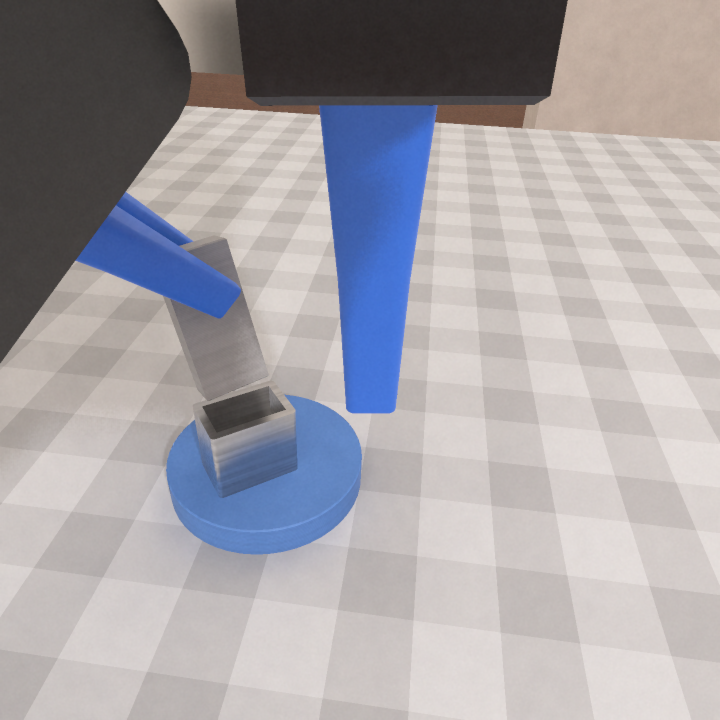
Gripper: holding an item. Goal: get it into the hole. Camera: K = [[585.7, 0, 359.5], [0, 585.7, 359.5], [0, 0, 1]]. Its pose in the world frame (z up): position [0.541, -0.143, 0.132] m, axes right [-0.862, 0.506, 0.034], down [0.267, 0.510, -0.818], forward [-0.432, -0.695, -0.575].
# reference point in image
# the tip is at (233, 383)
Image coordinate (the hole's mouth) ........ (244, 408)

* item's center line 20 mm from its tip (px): (209, 312)
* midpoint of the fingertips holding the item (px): (215, 285)
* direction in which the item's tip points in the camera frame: [0.21, 0.90, 0.39]
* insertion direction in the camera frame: [-0.03, 0.82, 0.57]
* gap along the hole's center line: 6.2 mm
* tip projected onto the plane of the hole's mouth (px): (235, 402)

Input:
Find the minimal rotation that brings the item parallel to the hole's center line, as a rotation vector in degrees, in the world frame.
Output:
[-17, -7, 0]

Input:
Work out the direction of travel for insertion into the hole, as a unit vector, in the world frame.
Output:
[0.00, 0.00, -1.00]

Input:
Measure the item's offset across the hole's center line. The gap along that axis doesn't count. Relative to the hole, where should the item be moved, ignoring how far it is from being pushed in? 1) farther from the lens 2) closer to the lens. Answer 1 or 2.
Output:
2

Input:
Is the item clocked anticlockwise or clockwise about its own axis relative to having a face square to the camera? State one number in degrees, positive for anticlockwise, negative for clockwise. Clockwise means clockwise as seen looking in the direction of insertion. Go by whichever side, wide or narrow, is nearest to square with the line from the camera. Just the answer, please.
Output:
11.3

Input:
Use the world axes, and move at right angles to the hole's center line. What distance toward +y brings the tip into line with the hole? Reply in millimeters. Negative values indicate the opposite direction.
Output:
3.4

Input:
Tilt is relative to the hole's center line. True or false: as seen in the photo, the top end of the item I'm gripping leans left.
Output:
True

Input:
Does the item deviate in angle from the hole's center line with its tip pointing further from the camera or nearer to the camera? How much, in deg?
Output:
nearer, 14.7°

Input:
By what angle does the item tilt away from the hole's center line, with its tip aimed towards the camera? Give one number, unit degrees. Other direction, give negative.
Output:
14.7
